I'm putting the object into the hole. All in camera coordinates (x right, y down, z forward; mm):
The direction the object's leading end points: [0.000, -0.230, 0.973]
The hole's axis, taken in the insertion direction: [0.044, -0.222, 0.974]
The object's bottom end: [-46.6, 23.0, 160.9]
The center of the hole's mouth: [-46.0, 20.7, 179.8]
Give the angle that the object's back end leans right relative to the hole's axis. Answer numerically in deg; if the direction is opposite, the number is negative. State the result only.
2
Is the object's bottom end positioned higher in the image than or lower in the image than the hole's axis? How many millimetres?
1.9 mm higher
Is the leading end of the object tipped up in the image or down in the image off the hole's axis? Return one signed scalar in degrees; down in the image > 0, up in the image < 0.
0
